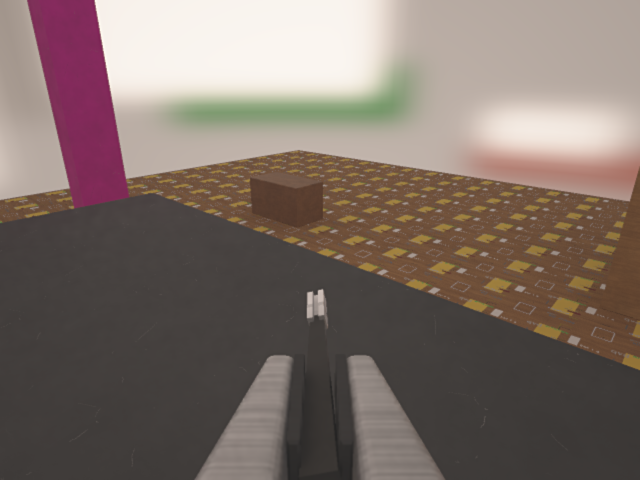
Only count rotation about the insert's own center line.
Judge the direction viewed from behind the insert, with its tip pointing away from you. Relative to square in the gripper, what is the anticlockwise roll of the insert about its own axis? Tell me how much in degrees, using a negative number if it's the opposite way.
13
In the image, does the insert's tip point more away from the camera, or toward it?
Away
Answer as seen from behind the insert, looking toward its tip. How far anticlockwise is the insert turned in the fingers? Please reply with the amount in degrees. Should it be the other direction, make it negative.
13
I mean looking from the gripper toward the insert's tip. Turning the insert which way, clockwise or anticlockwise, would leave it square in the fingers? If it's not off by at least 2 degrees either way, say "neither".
Clockwise
